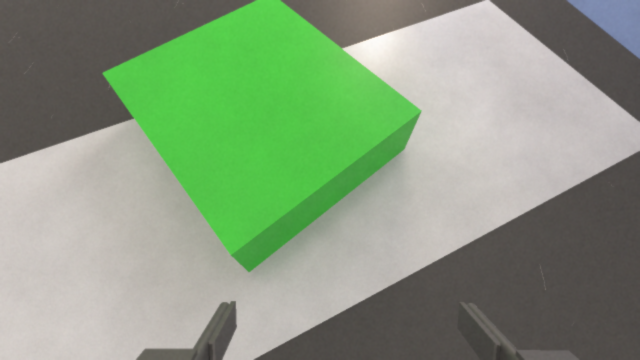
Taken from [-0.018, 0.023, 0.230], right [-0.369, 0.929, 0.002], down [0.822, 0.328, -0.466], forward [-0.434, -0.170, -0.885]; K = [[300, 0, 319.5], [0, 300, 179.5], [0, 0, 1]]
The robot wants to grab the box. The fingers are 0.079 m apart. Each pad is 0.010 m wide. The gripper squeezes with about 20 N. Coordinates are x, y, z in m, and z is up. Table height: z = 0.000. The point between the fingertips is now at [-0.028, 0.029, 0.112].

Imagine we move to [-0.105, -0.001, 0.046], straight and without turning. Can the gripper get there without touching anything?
No.

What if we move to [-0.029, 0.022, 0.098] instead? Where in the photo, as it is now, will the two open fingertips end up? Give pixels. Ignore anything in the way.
[228, 307] and [423, 308]
